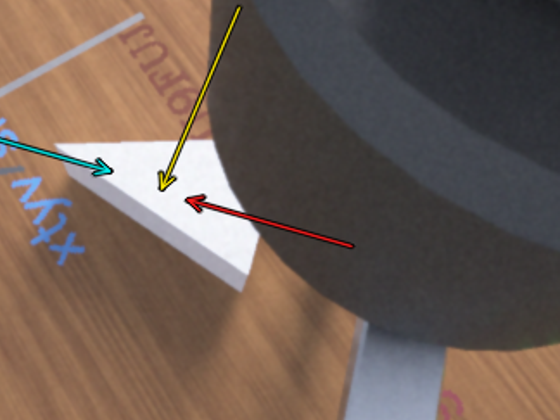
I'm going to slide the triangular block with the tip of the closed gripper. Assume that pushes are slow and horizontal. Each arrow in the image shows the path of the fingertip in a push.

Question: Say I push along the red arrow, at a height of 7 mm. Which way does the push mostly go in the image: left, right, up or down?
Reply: left

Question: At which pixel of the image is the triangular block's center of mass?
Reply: (194, 198)

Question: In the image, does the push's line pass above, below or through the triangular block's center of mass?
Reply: Through it

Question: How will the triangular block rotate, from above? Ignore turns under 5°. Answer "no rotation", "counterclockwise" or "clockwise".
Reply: no rotation
